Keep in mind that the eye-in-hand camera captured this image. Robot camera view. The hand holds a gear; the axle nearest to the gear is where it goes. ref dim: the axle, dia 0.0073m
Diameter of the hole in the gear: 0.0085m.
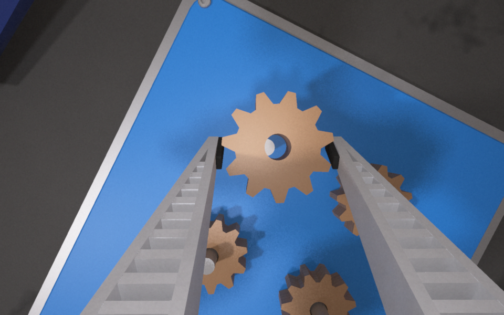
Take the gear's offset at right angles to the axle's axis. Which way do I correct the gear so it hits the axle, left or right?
left

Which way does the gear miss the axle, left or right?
right

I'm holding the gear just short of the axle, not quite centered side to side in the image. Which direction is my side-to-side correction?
Leftward.
